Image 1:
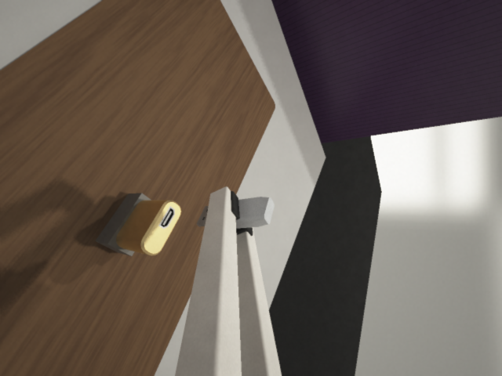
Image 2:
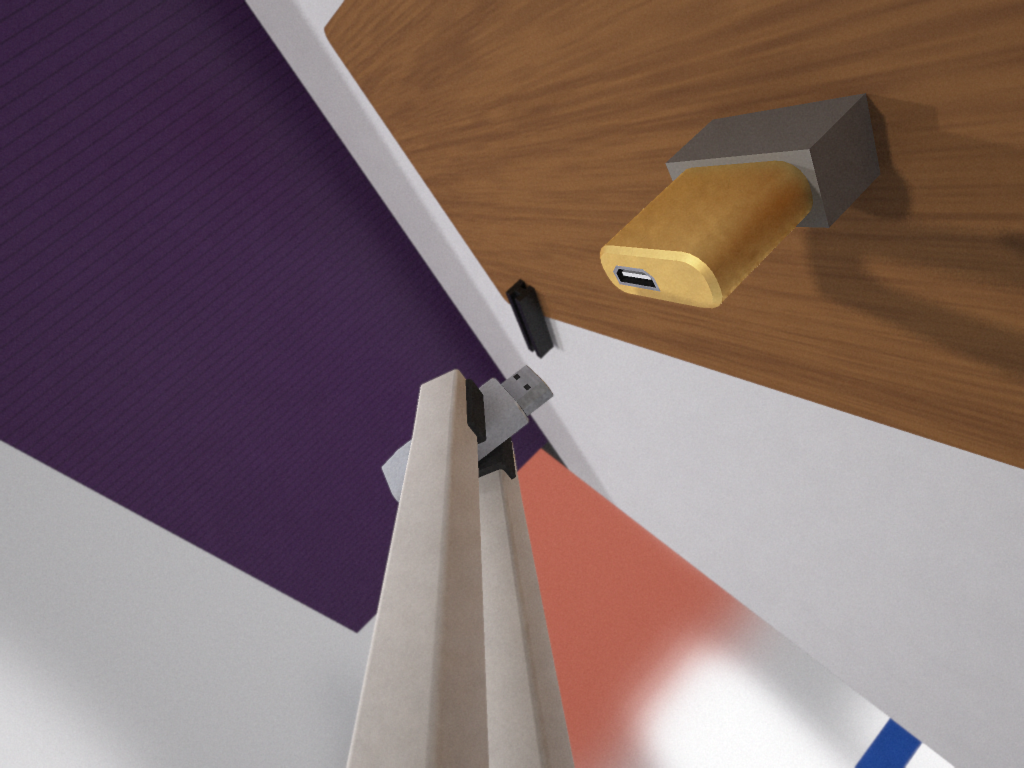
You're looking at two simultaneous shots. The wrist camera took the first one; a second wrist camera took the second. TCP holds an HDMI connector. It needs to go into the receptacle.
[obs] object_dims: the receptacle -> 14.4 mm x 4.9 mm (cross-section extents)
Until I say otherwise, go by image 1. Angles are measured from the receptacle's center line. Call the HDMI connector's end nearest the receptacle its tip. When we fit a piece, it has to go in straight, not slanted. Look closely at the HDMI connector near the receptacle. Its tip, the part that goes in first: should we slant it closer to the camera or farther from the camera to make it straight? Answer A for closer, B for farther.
B
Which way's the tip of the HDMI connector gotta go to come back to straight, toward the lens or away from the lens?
Away
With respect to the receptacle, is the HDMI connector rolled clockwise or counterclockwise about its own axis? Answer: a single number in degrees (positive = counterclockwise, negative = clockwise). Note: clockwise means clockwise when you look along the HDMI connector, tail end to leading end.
-6.1
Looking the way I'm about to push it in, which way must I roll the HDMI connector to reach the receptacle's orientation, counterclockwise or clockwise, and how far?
Counterclockwise, 6.1°.
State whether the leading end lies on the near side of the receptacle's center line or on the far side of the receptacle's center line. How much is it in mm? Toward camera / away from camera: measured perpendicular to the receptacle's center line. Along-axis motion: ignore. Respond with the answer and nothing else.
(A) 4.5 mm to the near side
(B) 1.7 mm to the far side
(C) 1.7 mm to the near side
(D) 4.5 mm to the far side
C
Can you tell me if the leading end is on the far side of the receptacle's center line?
No
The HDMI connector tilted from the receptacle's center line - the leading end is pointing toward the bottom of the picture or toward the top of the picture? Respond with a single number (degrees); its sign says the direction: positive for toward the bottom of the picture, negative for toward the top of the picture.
6.8
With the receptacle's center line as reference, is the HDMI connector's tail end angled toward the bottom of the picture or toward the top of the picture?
Up
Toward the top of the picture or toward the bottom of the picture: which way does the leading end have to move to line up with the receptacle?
Down
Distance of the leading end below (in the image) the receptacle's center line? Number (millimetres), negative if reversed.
-2.1
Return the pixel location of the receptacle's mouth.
(168, 218)
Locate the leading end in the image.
(202, 217)
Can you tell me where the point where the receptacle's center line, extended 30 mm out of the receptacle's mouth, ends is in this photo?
(195, 219)
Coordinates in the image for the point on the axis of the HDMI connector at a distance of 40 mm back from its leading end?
(257, 211)
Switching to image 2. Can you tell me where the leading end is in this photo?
(538, 377)
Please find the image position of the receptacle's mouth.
(634, 277)
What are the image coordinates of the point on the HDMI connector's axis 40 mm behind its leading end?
(416, 471)
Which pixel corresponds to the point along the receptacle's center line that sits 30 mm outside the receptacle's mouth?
(558, 350)
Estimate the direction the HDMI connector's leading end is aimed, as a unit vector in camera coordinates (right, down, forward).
[0.79, -0.61, 0.08]
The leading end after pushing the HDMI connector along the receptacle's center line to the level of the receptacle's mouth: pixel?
(635, 283)
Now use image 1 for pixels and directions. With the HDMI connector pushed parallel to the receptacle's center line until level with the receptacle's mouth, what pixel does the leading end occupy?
(166, 215)
